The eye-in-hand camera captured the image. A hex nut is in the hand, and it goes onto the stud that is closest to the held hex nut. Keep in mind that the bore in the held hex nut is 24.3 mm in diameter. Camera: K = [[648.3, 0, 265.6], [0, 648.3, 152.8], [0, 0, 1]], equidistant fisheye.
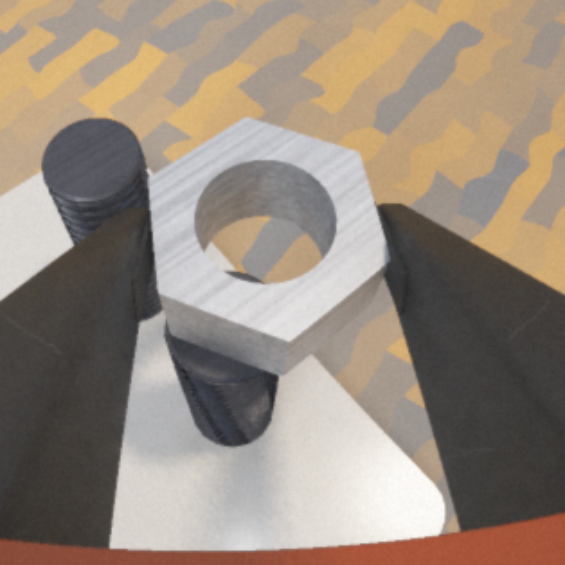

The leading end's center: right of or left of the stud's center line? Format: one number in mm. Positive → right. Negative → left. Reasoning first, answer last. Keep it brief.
Leading end at [262, 269], stud at [225, 323]
Gap along the axis ≈ 0.1 mm
Pushed straight on, it lands at [262, 270]
Its miss has a component of 37.3 px right
Scale that way ≈ 5.2 px/mm
Offset = 37.3 / 5.2 = 7.2 mm
So: 7.2

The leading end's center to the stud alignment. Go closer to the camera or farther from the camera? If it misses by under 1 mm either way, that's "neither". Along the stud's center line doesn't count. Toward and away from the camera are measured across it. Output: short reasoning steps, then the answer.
Leading end at [262, 269], stud at [225, 323]
Gap along the axis ≈ 0.1 mm
Pushed straight on, it lands at [262, 270]
Its miss has a component of 53.6 px farther from the camera
Scale that way ≈ 4.75 px/mm
Offset = 53.6 / 4.75 = 11.3 mm
So: Closer
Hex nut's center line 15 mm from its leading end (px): [264, 233]
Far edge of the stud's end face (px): [226, 272]
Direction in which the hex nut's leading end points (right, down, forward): [-0.03, 0.58, 0.81]
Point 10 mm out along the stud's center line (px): [224, 303]
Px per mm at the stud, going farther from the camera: 4.9
